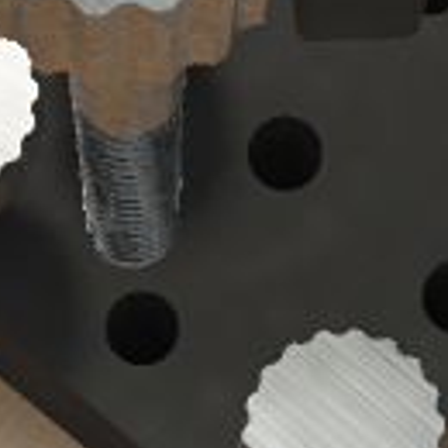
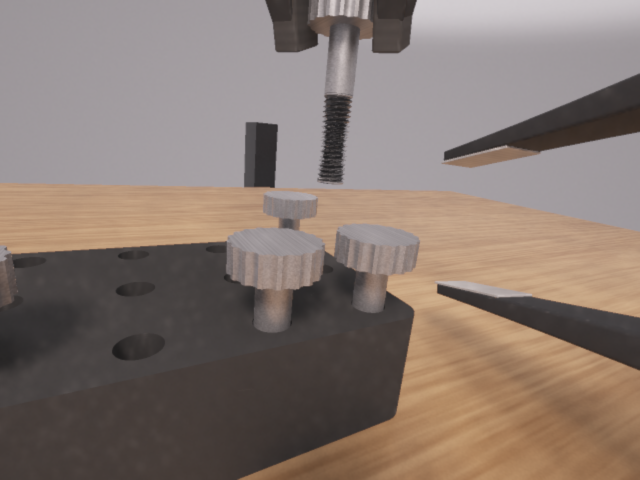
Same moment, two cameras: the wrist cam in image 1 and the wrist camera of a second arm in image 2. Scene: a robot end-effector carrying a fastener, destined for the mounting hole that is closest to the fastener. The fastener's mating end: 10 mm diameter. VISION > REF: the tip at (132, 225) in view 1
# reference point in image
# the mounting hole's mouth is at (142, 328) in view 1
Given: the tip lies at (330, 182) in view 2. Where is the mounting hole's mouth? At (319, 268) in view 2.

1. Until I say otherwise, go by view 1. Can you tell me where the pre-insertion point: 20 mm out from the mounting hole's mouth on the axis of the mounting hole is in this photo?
(141, 272)

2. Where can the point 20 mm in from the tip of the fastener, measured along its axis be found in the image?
(129, 131)

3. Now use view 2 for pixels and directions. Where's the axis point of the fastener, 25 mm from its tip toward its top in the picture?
(337, 108)

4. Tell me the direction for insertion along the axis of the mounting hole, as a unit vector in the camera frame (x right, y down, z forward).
[-0.09, 0.96, 0.28]

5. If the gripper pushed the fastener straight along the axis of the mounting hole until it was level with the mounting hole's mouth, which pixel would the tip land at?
(321, 268)

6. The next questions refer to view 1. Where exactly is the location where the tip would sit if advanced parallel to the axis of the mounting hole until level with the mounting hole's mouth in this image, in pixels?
(136, 328)
